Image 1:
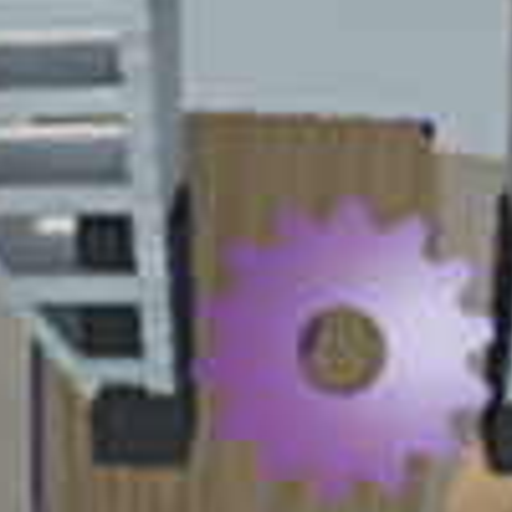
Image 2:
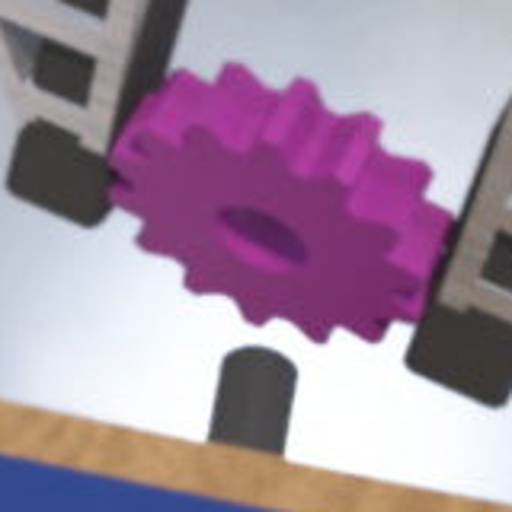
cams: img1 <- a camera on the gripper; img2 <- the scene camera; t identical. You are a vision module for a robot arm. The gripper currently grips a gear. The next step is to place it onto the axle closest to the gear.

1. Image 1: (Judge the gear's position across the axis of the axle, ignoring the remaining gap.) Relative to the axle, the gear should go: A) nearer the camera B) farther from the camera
A
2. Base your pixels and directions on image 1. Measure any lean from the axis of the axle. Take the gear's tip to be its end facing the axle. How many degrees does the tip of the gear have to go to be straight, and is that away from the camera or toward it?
16°, toward the camera
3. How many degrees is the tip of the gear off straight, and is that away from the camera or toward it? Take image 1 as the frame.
16°, away from the camera
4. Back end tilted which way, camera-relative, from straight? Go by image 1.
Toward the camera.
